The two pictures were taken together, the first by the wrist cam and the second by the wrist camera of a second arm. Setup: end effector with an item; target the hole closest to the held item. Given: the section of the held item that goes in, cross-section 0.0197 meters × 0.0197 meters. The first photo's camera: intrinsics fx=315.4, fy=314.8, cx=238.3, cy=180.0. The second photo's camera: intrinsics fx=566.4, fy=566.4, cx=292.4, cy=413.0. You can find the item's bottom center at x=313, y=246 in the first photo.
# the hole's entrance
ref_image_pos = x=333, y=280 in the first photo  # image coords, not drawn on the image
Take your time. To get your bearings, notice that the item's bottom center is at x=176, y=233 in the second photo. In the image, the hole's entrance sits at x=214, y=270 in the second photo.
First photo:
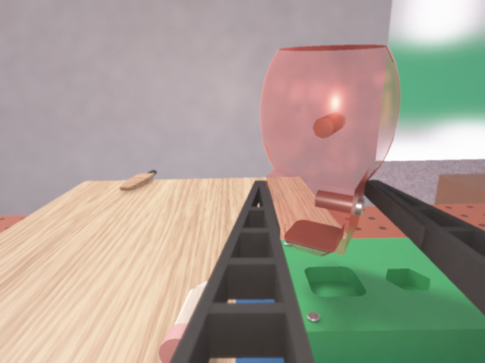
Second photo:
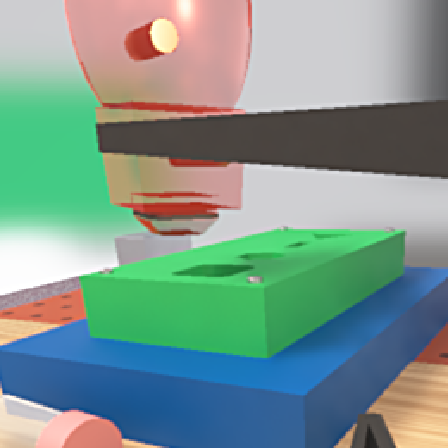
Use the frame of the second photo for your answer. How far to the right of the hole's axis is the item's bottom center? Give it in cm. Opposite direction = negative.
-0.95

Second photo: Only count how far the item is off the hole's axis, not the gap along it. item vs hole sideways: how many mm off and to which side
9.5 mm, left

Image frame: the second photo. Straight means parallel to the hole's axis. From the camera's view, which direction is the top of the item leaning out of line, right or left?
Right

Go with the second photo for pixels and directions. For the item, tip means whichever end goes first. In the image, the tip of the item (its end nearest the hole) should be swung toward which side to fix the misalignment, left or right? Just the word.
right

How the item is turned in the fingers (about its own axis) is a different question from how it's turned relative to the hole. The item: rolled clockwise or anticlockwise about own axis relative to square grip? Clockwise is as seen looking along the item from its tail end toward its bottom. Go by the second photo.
clockwise

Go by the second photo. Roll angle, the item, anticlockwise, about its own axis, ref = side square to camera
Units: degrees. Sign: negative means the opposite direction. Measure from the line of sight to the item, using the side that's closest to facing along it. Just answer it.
23

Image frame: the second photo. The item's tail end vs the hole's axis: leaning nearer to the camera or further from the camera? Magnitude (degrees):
nearer, 1°

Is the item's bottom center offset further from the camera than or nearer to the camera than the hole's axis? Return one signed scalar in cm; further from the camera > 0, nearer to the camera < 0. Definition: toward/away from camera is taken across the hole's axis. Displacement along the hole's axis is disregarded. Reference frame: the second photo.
-0.15

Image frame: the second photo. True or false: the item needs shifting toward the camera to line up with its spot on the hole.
False

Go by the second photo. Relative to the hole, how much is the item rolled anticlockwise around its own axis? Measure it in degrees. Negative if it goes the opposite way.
-30

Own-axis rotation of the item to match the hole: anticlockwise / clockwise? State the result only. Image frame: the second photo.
anticlockwise
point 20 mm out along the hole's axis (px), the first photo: x=337, y=232
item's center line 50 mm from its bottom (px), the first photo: x=323, y=119
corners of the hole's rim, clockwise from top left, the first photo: x=302, y=266, x=350, y=266, x=370, y=296, x=313, y=296
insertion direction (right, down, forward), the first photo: [0.01, 0.96, 0.27]
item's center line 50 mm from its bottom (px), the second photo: x=163, y=21
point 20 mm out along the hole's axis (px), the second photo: x=207, y=197
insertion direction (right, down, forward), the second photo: [0.03, 0.92, 0.40]
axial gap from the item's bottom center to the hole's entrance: 1.12 cm
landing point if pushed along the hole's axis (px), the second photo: x=181, y=273
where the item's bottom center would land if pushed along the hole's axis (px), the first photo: x=311, y=270

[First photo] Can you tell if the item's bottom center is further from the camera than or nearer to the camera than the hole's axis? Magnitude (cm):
further, 0.46 cm

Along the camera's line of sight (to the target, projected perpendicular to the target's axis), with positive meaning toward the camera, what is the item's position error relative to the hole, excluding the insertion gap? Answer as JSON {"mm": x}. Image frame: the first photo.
{"mm": -4.6}
